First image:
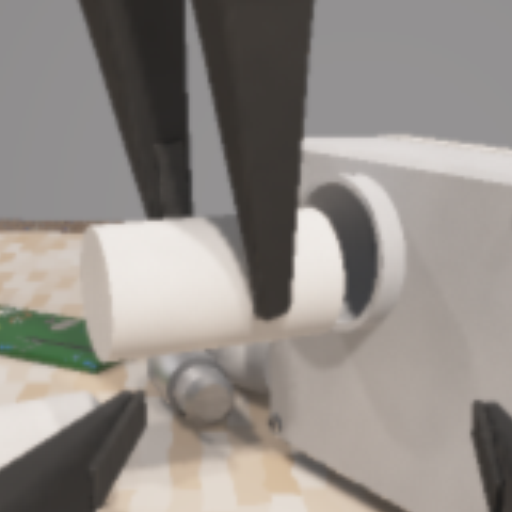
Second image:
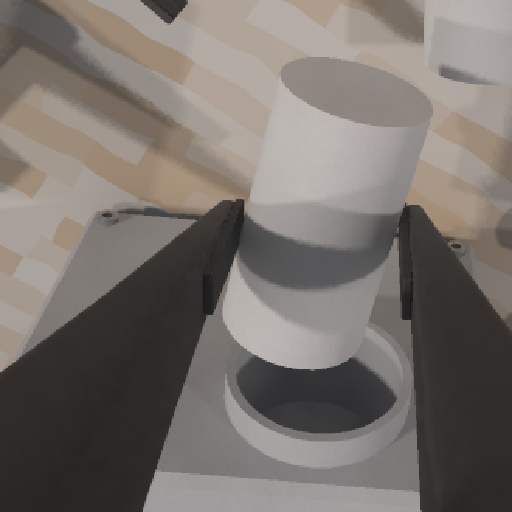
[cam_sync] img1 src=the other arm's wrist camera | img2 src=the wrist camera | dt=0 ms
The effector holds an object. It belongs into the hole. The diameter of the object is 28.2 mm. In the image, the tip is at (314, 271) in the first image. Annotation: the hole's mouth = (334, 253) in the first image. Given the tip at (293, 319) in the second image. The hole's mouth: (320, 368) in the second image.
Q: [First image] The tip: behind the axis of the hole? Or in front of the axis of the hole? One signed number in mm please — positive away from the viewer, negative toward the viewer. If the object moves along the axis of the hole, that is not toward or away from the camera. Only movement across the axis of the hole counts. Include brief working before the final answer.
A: The first image: tip at (314, 271), hole at (334, 253)
The second image: tip at (293, 319), hole at (320, 368)
Let g be the gap along the axis, d the offset away from the first image's camera, and s the offset downward in the first image
s ≈ 3.6 mm
In the first image it looks 4.7 mm out along the axis: 0.82 g + 0.58 d - 0.01 s = 4.7
In the second image it looks -6.2 mm across the axis (right is positive): 0.97 d - 0.25 s = -6.2
Solving: g = 9.6 mm, d = -5.5 mm
Final answer: -5.5
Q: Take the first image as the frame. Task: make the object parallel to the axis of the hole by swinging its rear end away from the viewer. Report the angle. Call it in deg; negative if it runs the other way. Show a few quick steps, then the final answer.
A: If it were straight, the object would be seen about 56° from end-on
It's seen about 65° from end-on
Its rear end leans 65 - 56 = 9° away from the viewer, so its tip points toward the viewer
Final answer: -9
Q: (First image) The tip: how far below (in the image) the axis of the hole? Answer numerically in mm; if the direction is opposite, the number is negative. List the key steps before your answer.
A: Tip at (314, 271), hole at (334, 253)
Gap along the axis ≈ 9.6 mm
Pushed straight in, it lands at (349, 267)
Its miss has a component of 15.6 px toward the bottom of the picture
Scale that way ≈ 4.31 px/mm
Offset = 15.6 / 4.31 = 3.6 mm
Final answer: 3.6
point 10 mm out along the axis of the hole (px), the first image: (298, 256)
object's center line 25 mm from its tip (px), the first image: (210, 282)
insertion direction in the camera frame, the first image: [0.79, -0.06, 0.60]
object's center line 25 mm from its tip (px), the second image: (323, 210)
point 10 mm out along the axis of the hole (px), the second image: (324, 328)
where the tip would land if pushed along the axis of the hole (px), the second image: (290, 358)
